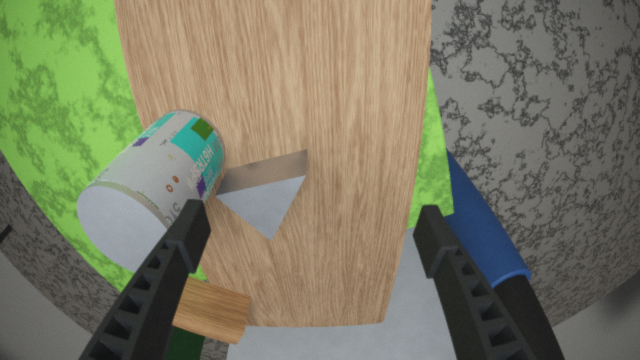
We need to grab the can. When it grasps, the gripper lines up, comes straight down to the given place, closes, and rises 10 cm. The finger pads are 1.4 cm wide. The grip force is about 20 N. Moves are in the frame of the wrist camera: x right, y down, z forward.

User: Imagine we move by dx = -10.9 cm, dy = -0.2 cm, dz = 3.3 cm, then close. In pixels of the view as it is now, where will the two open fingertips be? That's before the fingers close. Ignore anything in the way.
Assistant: (85, 198) and (190, 206)

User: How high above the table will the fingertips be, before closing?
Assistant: 9.5 cm

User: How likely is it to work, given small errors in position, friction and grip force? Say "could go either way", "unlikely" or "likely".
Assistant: likely
